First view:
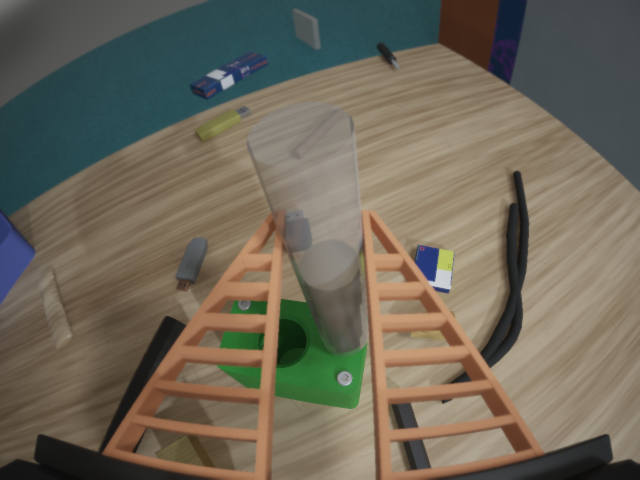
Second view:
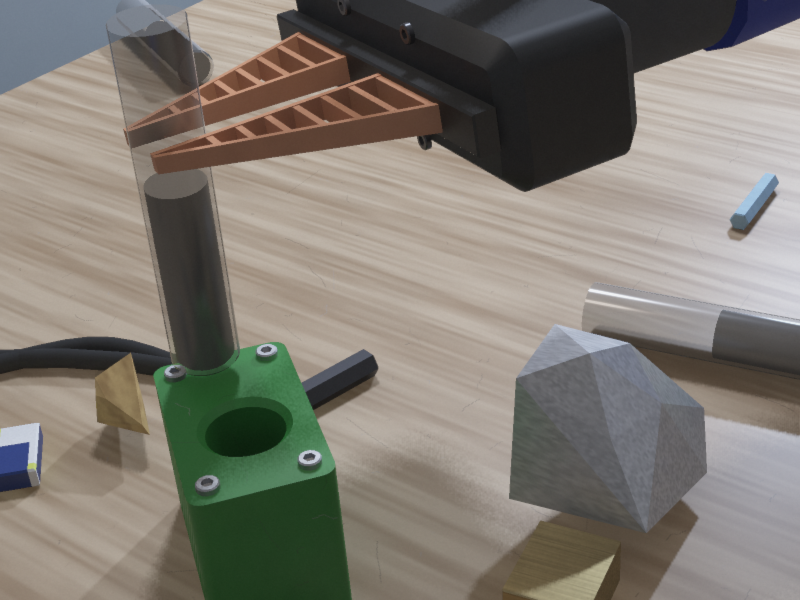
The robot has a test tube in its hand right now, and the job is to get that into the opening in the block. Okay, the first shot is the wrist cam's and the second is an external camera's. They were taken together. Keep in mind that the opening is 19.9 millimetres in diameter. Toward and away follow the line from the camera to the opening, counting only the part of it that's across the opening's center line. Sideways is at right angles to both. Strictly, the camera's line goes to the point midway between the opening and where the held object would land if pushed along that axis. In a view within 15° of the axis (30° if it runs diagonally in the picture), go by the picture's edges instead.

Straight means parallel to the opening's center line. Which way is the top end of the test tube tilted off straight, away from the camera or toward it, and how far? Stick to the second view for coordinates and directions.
Toward the camera, 2 degrees

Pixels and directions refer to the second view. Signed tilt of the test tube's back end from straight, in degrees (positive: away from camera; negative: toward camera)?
-2°

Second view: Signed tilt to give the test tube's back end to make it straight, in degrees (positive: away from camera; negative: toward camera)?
+2°

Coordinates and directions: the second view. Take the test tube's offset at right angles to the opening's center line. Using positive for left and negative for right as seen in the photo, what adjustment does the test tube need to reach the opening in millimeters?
-6.4 mm

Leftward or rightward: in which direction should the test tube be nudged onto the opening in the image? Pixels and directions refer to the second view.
Rightward

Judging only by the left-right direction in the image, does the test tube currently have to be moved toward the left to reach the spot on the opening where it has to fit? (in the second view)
No

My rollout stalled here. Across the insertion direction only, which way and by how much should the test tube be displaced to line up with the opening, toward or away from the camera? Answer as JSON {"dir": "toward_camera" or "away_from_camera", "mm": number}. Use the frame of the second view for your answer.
{"dir": "toward_camera", "mm": 24.7}

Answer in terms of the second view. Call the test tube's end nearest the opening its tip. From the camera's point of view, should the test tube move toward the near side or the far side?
Toward the near side.
